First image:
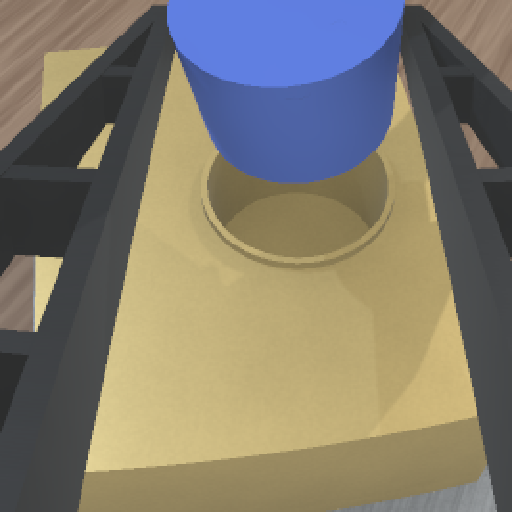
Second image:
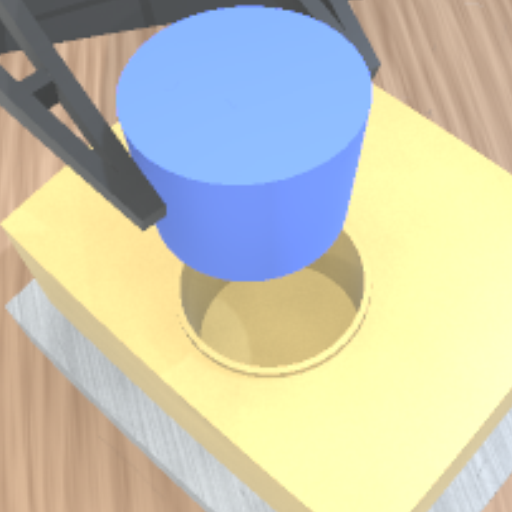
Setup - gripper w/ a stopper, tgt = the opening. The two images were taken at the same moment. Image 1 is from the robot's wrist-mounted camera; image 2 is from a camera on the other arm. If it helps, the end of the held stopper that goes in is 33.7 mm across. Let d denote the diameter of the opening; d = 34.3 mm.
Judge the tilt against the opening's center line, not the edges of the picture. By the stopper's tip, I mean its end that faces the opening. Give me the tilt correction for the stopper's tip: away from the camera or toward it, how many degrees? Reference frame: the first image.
Toward the camera, 3°

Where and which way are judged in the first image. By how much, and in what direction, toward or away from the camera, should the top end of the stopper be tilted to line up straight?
3° away from the camera

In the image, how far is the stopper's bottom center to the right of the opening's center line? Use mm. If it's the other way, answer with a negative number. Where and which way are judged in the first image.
0.1

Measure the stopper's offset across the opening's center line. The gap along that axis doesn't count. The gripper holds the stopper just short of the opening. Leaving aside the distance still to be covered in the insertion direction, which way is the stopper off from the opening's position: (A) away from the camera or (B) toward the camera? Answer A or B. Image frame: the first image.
B

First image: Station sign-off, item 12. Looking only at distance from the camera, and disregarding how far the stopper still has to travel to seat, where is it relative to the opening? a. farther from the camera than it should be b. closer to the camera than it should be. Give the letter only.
b

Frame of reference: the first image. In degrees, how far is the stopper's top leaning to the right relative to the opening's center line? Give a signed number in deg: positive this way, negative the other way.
-6

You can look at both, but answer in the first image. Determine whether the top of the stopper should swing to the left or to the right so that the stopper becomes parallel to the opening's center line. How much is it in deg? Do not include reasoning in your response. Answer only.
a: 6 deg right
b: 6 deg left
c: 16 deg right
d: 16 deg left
a
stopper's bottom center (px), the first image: (299, 108)
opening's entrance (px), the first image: (298, 182)
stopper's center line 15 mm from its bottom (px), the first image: (290, 45)
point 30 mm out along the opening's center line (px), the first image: (299, 70)
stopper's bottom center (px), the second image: (250, 199)
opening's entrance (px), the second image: (271, 280)
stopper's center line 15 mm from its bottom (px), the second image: (246, 135)
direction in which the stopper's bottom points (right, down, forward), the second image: [-0.04, 0.57, 0.82]
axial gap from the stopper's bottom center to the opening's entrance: 23.8 mm
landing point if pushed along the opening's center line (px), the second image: (262, 270)
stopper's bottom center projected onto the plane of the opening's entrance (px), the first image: (298, 194)

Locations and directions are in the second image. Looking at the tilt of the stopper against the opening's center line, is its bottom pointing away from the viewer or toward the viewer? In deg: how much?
5 deg toward

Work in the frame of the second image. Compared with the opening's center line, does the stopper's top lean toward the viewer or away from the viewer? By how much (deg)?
5 deg away

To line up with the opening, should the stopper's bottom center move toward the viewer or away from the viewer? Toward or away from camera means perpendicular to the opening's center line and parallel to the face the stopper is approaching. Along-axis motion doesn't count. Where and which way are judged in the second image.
toward

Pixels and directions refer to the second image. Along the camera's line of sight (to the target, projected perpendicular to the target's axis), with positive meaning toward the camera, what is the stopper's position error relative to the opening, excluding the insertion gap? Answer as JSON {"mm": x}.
{"mm": -2.4}
